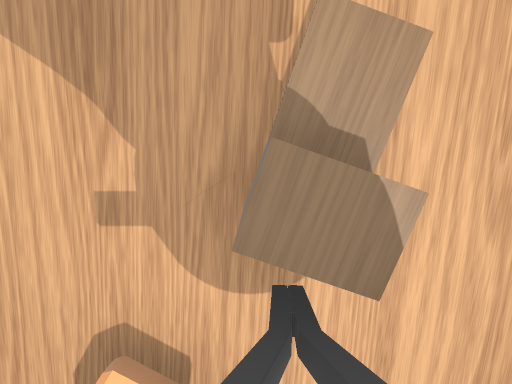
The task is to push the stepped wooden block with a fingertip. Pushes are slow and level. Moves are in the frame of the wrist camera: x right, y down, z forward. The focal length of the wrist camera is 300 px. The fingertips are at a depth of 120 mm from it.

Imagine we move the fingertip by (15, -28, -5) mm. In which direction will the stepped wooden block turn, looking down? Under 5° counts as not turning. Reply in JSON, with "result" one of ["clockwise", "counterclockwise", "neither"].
{"result": "counterclockwise"}

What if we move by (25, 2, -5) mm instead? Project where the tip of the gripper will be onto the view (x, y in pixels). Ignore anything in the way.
(352, 305)

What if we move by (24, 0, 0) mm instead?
(348, 295)
